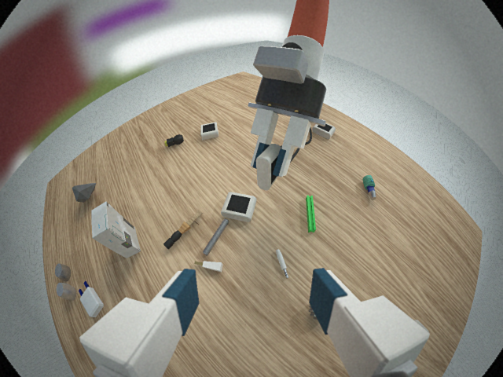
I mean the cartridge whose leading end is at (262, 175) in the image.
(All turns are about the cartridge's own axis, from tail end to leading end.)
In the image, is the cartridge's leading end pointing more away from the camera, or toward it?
Toward
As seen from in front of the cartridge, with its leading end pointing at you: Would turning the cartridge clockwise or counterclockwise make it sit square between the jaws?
Clockwise
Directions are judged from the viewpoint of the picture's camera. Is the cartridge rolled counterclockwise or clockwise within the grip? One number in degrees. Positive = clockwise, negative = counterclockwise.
-6.2
